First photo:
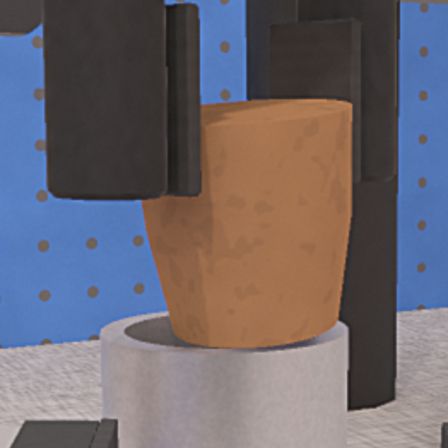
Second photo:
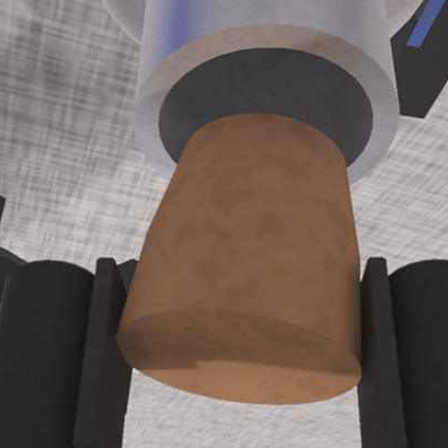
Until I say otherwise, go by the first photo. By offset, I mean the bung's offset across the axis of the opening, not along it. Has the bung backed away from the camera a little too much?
No
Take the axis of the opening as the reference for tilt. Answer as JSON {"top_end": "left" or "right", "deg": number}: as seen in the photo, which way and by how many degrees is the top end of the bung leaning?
{"top_end": "left", "deg": 4}
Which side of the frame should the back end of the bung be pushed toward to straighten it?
Right
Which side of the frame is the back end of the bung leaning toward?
Left
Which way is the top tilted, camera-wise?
Toward the camera.
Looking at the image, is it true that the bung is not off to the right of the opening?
No
